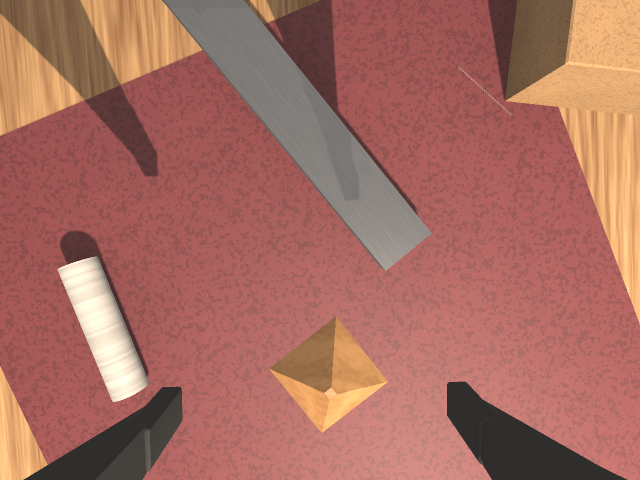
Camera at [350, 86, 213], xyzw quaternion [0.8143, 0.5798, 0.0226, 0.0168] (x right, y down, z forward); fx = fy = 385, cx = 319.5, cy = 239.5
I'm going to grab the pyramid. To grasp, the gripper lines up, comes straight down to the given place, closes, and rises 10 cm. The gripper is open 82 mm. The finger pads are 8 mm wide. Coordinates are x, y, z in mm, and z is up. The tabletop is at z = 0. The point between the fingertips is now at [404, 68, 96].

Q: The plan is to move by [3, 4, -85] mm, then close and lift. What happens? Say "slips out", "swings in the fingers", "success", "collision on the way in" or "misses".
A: misses

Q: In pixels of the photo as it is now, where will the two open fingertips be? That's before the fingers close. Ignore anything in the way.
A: [245, 329] and [399, 326]

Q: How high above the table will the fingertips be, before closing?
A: 10 mm
